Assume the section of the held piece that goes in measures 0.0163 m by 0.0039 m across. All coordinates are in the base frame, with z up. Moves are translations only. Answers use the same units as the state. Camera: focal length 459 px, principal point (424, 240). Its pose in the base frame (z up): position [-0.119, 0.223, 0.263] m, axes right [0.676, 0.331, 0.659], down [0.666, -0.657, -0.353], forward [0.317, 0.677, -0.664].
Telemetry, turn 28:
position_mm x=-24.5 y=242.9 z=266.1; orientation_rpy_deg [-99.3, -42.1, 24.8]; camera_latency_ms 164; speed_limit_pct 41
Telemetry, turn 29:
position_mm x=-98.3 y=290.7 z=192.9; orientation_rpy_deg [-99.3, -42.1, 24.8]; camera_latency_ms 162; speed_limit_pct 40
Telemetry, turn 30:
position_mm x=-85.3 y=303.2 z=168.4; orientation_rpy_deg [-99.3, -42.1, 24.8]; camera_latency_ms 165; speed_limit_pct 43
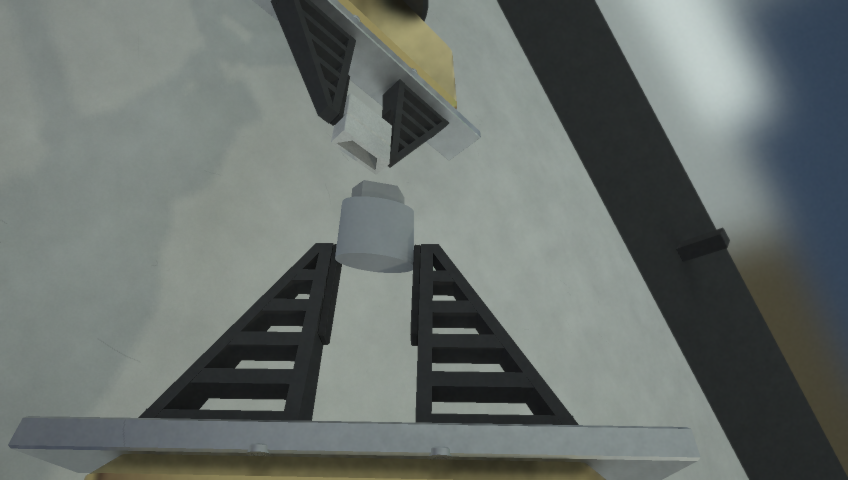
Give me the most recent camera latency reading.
165 ms

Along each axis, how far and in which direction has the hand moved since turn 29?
x=13.0 y=12.5 z=-24.5

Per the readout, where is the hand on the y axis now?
303.2 mm
